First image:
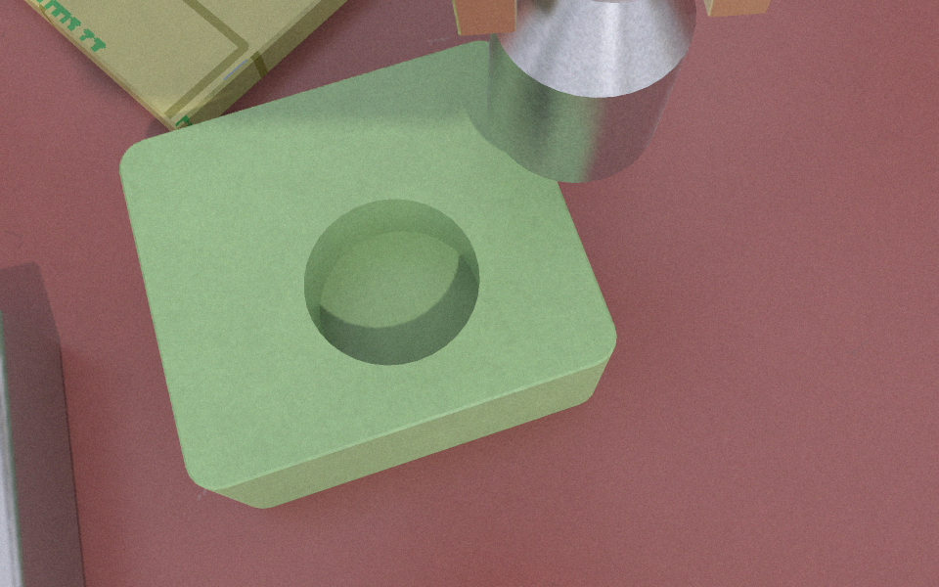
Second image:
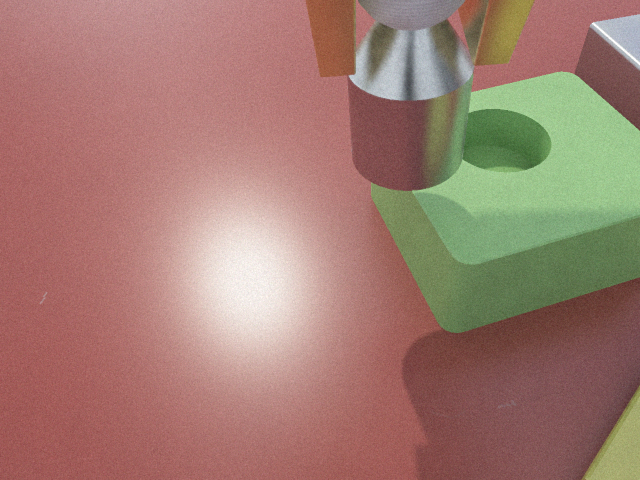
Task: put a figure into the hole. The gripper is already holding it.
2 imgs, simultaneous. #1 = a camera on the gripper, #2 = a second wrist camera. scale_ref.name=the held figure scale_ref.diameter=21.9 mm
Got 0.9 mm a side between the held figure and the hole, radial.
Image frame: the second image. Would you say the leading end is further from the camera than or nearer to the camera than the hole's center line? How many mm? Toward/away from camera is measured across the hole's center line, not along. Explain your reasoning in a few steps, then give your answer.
The second image: leading end at (406, 154), hole at (499, 138)
The first image: leading end at (572, 107), hole at (391, 279)
Let g be the gap along the axis, d the offset away from the second image's camera, and s the offset to the right in the second image
s ≈ -18.9 mm
In the second image it looks -6.0 mm out along the axis: 0.79 g + 0.61 d + 0.05 s = -6.0
In the first image it looks 13.9 mm out along the axis: 0.35 g - 0.8 d + 0.49 s = 13.9
Solving: g = 11.9 mm, d = -23.7 mm
Final answer: 23.7 mm nearer
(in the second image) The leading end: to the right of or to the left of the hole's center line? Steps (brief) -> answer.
Leading end at (406, 154), hole at (499, 138)
Gap along the axis ≈ 12.0 mm
Pushed straight in, it lands at (403, 197)
Its miss has a component of 85.1 px to the left
Scale that way ≈ 4.5 px/mm
Offset = 85.1 / 4.5 = 18.9 mm
Final answer: left
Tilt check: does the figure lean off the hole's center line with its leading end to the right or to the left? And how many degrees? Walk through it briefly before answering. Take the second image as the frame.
Leading end at (406, 154)
20 mm back along its center line: (409, 66)
If it were straight, that would be at (413, 65)
The difference has a component of 3.4 px to the left
At about 5.77 px/mm, that's 3.4 / 5.77 = 0.6 mm
Its top leans asin(0.6 / 20) = 2° that way, so its leading end points to the right
Final answer: 2° right
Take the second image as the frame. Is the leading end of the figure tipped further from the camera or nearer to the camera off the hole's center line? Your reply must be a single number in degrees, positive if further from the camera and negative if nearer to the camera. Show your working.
Leading end at (406, 154)
20 mm back along its center line: (409, 66)
If it were straight, that would be at (413, 65)
The difference has a component of 0.6 px nearer to the camera
At about 3.22 px/mm, that's 0.6 / 3.22 = 0.2 mm
Its top leans asin(0.2 / 20) = 1° that way, so its leading end points further from the camera
Final answer: 1
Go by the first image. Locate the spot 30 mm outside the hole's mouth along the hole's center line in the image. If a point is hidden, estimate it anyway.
(360, 182)
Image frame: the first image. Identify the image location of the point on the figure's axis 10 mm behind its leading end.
(581, 63)
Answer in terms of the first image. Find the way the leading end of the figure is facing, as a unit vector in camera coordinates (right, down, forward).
[0.00, 0.32, 0.95]
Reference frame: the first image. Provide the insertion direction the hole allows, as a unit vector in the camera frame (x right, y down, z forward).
[0.03, 0.32, 0.95]
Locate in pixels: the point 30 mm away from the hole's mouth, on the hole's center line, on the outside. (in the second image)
(526, 17)
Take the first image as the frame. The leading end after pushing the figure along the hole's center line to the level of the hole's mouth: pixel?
(565, 151)
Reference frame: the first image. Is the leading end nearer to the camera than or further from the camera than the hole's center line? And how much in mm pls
18.2 mm further
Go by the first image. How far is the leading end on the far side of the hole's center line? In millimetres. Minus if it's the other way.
18.2
